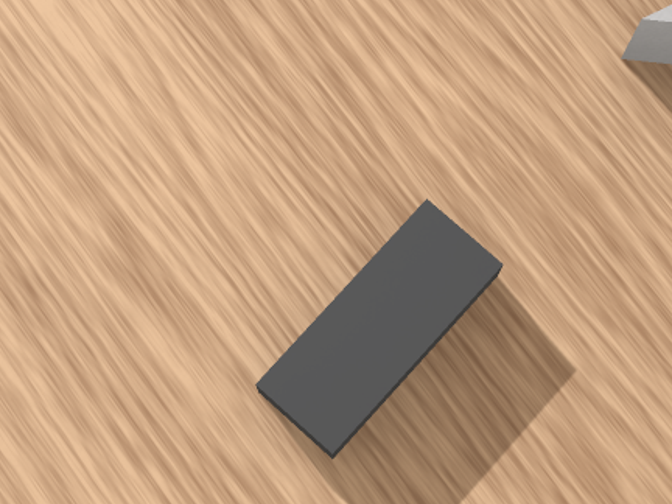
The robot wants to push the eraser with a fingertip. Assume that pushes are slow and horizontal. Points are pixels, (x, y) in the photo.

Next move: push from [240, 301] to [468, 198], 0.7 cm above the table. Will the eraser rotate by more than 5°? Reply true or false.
true
